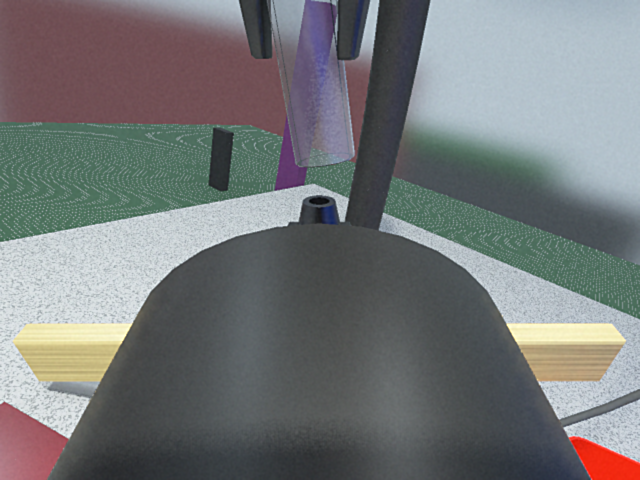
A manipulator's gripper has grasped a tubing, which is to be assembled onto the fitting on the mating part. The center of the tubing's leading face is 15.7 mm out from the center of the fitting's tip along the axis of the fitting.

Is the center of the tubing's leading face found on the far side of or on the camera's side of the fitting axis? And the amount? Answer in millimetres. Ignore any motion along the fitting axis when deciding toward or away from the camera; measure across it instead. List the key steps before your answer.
Leading end at (325, 159), fitting at (319, 200)
Gap along the axis ≈ 15.7 mm
Pushed straight on, it lands at (324, 211)
Its miss has a component of 10.3 px towards the camera
Scale that way ≈ 1.22 px/mm
Offset = 10.3 / 1.22 = 8.4 mm
Answer: camera's side, 8.4 mm

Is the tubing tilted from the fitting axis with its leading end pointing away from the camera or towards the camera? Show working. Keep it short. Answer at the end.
If it were straight, the tubing would be seen about 75° from end-on
It's seen about 78° from end-on
Its rear end leans 78 - 75 = 3° away from the camera, so its leading end points towards the camera
Answer: towards

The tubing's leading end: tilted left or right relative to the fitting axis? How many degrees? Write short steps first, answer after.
Leading end at (325, 159)
30 mm back along its center line: (307, 40)
If it were straight, that would be at (326, 38)
The difference has a component of 18.3 px left
At about 4.04 px/mm, that's 18.3 / 4.04 = 4.5 mm
Its rear end leans asin(4.5 / 30) = 9° that way, so its leading end points right
Answer: right, 9°

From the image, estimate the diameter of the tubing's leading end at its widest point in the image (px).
59 px

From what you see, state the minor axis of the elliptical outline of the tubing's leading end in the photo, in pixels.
12 px

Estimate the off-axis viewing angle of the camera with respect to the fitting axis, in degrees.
69°

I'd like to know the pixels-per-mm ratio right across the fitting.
3.1

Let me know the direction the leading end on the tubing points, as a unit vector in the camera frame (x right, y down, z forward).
[0.15, 0.90, 0.40]

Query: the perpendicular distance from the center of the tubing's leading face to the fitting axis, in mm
8.7 mm
